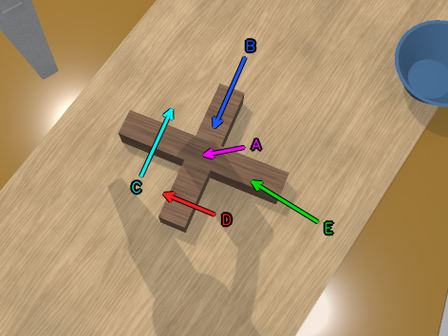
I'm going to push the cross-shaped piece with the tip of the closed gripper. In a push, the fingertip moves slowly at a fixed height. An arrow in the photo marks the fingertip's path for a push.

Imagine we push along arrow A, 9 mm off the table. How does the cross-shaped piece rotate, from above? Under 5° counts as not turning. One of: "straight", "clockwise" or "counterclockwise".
straight
